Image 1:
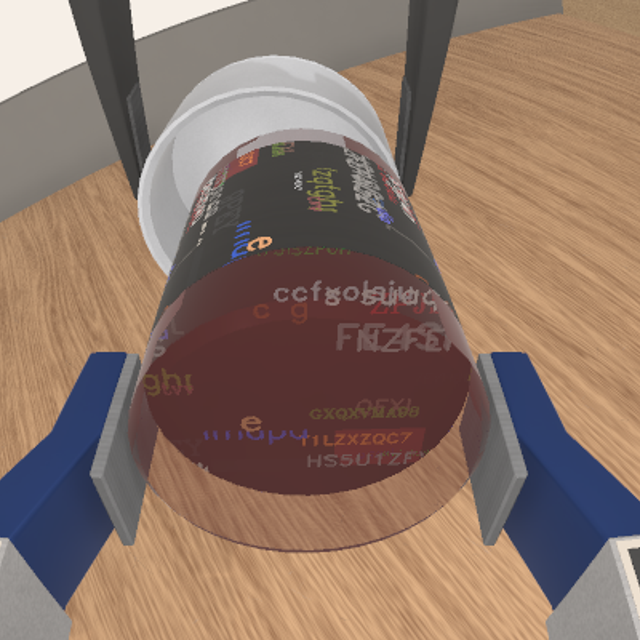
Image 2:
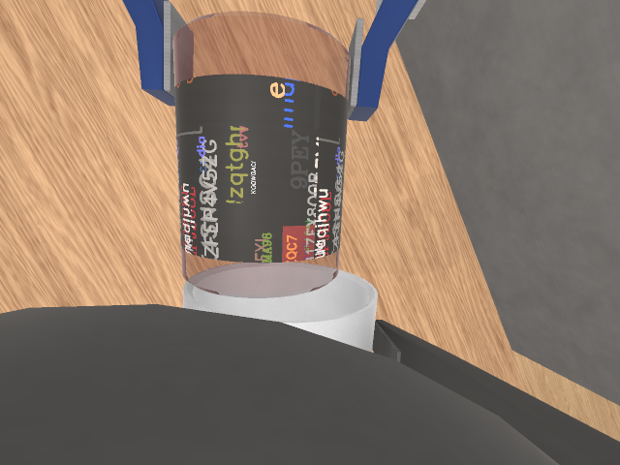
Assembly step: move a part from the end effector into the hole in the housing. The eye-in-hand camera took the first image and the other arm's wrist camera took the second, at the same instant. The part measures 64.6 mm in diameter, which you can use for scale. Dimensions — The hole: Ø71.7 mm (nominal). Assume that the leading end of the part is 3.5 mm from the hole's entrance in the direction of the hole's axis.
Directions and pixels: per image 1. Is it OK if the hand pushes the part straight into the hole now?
Not yet. Swing the part's tail end 3° farther from the camera, pivoting on its leading end. Shift the part 9.6 mm left and 3.1 mm closer to the camera. Then guide it straight in.
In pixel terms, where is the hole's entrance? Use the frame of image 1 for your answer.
(269, 215)
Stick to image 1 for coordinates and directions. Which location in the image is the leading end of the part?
(301, 232)
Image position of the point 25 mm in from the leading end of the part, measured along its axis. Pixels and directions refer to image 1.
(303, 277)
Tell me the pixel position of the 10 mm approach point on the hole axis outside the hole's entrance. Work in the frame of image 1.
(267, 232)
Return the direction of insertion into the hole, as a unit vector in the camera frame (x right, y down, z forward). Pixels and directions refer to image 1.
[0.00, -0.69, 0.72]
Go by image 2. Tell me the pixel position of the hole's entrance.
(283, 282)
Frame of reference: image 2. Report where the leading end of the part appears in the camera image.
(263, 271)
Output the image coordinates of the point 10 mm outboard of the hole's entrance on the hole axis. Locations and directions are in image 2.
(285, 259)
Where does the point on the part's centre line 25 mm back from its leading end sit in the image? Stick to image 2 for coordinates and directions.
(264, 213)
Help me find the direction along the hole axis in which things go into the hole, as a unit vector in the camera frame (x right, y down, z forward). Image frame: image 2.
[-0.07, 0.99, 0.14]
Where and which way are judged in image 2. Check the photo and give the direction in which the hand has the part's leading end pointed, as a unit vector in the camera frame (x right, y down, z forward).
[-0.04, 0.98, 0.18]
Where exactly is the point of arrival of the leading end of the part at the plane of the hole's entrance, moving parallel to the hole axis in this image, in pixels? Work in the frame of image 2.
(263, 278)
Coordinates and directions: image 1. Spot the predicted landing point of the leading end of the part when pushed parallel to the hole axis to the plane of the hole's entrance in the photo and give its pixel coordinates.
(301, 227)
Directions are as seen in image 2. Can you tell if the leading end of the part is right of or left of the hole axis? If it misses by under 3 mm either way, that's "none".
left
